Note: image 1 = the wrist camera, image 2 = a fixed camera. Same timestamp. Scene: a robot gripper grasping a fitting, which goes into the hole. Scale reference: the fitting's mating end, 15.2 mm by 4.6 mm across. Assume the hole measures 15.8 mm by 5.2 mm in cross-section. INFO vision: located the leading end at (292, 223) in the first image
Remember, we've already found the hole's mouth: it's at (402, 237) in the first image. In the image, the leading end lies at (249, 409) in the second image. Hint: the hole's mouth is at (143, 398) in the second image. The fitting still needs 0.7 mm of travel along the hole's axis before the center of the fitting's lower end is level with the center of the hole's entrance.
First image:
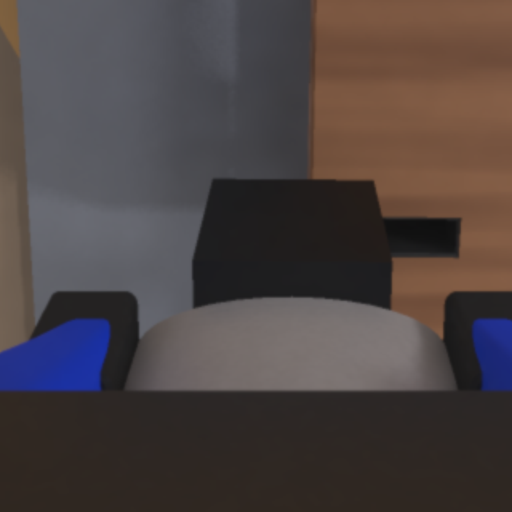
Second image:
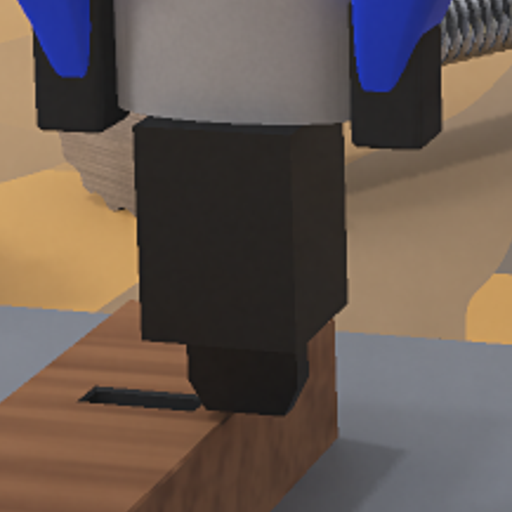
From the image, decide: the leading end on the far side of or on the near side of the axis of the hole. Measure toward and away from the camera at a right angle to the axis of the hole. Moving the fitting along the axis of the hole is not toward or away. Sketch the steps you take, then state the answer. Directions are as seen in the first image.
The first image: leading end at (292, 223), hole at (402, 237)
The second image: leading end at (249, 409), hole at (143, 398)
Let g be the gap along the axis, d the offset away from the first image's camera, and s the offset to the right in the first image
s ≈ -15.3 mm
In the first image it looks -6.2 mm out along the axis: 0.36 g + 0.92 d + 0.13 s = -6.2
In the second image it looks -2.2 mm out along the axis: 0.94 g + 0.33 d + 0.08 s = -2.2
Solving: g = 0.7 mm, d = -4.8 mm
So: Near side
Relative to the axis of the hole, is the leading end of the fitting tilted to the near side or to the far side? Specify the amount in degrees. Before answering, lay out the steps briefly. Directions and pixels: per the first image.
Leading end at (292, 223)
30 mm back along its center line: (292, 311)
If it were straight, that would be at (293, 309)
The difference has a component of 1.4 px to the far side
At about 7.93 px/mm, that's 1.4 / 7.93 = 0.2 mm
Its back end leans asin(0.2 / 30) = 0° that way
So: 0°
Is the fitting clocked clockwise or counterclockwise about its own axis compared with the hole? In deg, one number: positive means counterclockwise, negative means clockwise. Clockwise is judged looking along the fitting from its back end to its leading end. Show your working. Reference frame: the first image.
Across its leading end, its midline runs from (254, 222) to (330, 223)
Matched to the hole, that would run from (254, 222) to (330, 223)
So it's rolled about 0°
So: 0
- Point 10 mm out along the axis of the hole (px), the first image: (409, 262)
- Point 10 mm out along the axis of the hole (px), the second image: (140, 327)
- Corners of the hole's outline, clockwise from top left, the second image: (81, 400), (97, 387), (206, 396), (191, 410)
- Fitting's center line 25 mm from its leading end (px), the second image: (243, 225)
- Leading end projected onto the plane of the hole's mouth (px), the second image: (249, 414)
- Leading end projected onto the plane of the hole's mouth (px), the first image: (292, 221)
